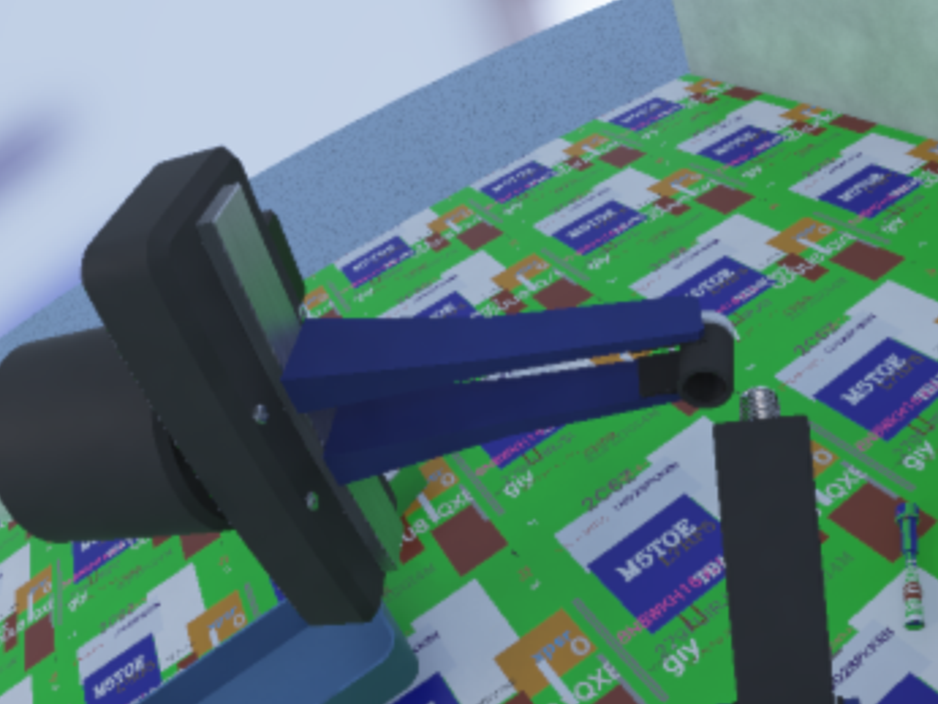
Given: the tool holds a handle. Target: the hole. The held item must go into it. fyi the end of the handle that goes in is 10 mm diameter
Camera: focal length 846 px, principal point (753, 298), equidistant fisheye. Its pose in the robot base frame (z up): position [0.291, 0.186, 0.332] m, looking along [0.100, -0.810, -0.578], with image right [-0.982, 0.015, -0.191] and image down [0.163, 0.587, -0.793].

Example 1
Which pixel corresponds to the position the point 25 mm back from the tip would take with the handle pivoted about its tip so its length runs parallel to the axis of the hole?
(761, 477)

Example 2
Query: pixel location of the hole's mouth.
(705, 388)

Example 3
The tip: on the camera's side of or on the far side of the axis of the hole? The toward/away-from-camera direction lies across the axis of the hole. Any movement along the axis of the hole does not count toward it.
Camera's side

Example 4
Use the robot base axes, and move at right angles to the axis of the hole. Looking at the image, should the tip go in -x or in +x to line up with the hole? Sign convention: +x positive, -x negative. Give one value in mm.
13.7

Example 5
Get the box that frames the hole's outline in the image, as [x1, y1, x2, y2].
[685, 373, 726, 403]

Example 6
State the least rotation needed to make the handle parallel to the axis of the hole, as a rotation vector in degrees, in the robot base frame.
[0, 0, -2]

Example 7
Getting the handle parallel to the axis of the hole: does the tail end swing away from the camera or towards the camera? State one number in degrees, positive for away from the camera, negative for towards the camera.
0

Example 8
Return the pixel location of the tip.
(758, 400)

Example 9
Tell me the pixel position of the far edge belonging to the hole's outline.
(705, 403)

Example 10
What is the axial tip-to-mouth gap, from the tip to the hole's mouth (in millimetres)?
8.0

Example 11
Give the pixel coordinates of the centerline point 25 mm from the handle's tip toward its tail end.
(765, 476)

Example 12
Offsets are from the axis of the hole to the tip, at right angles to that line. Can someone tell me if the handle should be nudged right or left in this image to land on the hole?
It should be nudged left.

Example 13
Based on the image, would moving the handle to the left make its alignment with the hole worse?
No

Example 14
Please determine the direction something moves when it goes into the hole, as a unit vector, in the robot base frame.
[0.00, -1.00, 0.01]

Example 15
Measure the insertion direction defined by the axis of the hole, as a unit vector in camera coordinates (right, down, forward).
[-0.02, -0.60, 0.80]

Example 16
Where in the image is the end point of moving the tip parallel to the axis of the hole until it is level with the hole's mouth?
(758, 378)

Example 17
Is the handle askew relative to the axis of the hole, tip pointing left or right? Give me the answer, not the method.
Left

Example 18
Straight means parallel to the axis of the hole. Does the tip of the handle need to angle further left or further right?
Further right

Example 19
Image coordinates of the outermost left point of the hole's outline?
(685, 388)

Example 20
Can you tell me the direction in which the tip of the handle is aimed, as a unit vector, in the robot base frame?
[0.04, -1.00, 0.01]
